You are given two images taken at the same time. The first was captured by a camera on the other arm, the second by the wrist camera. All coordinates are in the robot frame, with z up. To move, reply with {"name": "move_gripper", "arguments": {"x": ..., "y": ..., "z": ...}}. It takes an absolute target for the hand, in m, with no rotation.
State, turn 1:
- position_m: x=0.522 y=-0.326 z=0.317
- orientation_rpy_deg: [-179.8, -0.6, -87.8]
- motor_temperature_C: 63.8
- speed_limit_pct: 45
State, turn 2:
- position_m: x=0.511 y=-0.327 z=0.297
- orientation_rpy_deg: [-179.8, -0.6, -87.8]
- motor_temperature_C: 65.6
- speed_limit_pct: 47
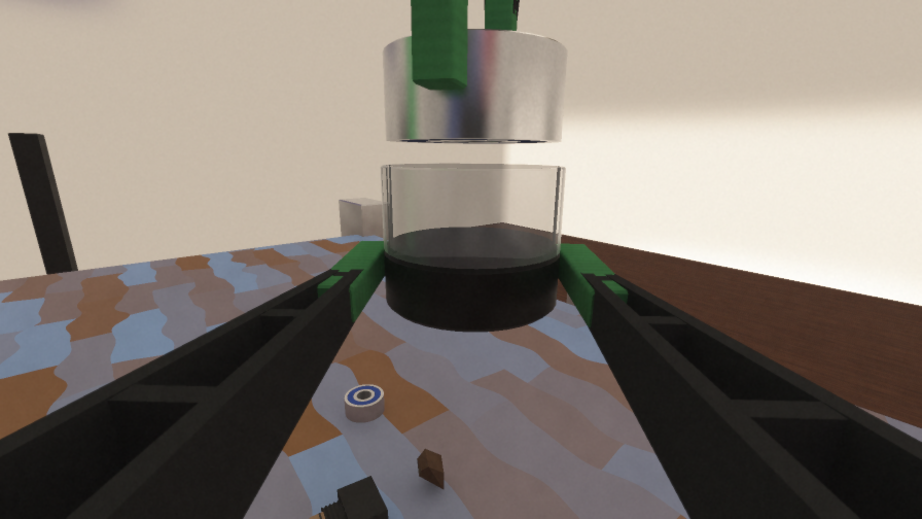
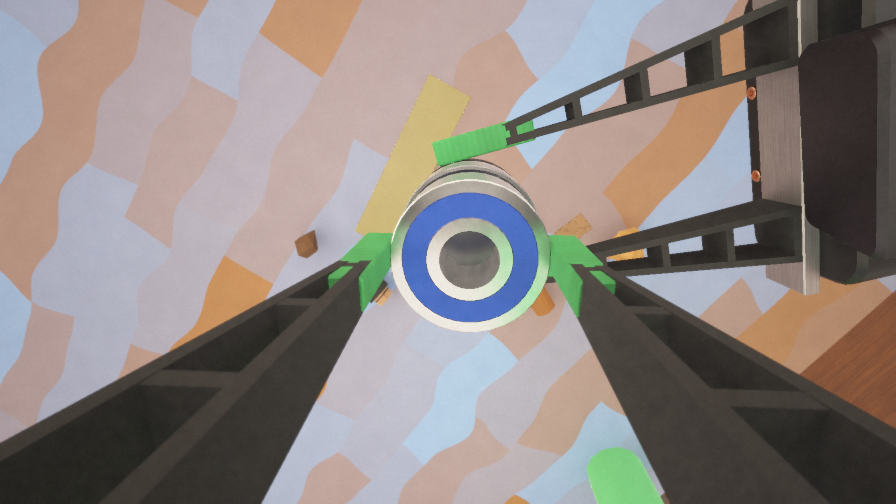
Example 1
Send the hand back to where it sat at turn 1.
{"name": "move_gripper", "arguments": {"x": 0.522, "y": -0.326, "z": 0.317}}

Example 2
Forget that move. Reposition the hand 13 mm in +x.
{"name": "move_gripper", "arguments": {"x": 0.524, "y": -0.327, "z": 0.297}}

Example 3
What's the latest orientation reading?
[-179.8, -0.6, -87.8]
